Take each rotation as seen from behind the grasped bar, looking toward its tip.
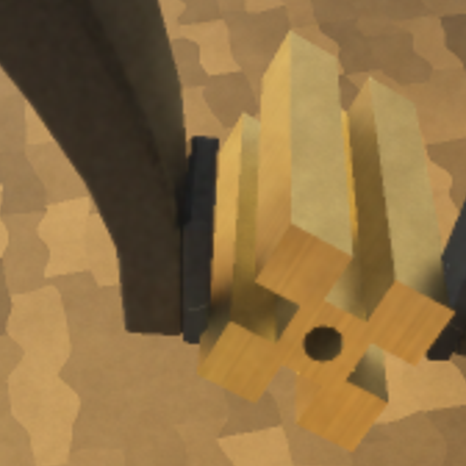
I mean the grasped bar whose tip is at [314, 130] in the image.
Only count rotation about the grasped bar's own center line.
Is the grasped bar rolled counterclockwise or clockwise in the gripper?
Clockwise
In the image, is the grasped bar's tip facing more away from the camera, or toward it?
Away
